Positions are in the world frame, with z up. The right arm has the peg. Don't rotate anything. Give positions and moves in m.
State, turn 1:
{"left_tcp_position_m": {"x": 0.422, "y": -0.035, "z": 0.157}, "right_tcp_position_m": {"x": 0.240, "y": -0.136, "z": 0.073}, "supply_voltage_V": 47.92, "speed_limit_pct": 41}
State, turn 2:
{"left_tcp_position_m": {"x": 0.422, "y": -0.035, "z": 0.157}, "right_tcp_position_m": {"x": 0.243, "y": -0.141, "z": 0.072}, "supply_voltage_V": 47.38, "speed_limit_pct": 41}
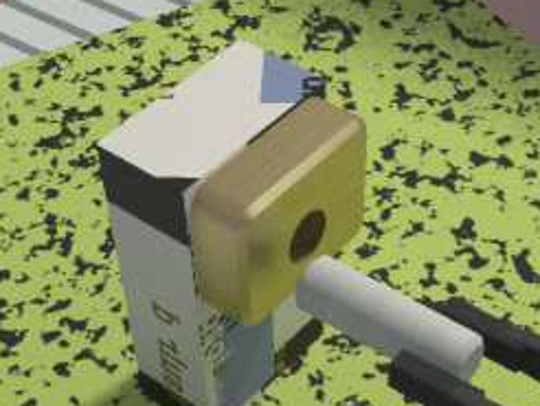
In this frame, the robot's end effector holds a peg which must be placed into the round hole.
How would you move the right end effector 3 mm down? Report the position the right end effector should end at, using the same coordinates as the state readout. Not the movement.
{"x": 0.243, "y": -0.141, "z": 0.069}
